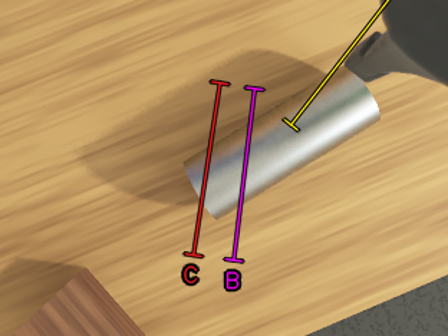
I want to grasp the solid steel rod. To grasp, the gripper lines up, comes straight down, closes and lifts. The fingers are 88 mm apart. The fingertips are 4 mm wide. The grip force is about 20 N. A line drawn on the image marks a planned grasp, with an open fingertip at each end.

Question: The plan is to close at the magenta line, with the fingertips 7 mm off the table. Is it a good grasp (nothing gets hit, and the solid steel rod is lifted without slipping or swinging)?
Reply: No.
